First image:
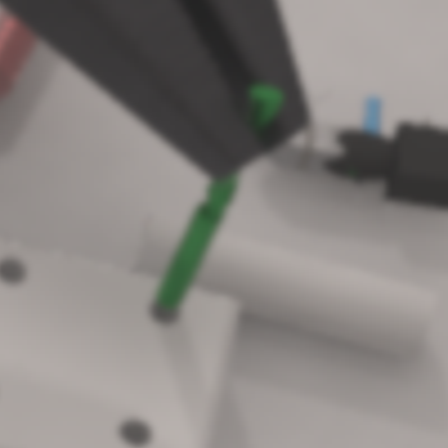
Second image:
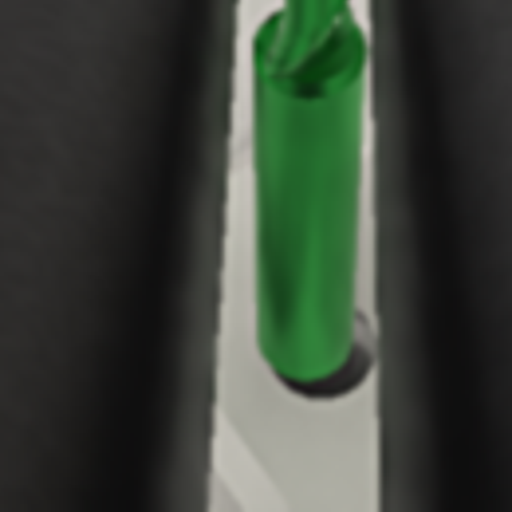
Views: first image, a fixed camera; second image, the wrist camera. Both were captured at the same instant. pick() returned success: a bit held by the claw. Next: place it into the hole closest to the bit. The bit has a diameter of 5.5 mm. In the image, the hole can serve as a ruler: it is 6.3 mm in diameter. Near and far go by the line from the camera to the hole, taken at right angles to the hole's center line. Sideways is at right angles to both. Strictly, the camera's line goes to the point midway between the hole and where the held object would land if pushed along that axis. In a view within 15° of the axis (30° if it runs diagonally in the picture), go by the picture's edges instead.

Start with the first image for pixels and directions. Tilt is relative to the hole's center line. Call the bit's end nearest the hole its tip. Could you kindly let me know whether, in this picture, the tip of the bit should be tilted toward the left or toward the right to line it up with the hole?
The tip should be tilted toward the right.

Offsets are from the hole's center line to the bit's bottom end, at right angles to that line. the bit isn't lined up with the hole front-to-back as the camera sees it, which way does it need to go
forward, toward the camera

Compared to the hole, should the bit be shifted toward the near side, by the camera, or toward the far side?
Toward the near side, 1 mm.

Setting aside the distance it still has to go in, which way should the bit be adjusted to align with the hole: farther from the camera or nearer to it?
Nearer
